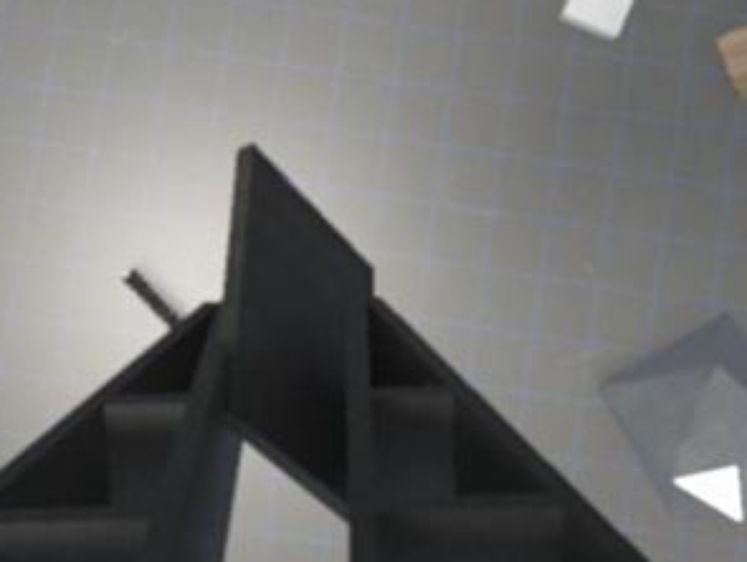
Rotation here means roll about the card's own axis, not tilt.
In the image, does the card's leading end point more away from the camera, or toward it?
away
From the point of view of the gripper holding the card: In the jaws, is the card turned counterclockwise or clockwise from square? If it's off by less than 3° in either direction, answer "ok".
counterclockwise
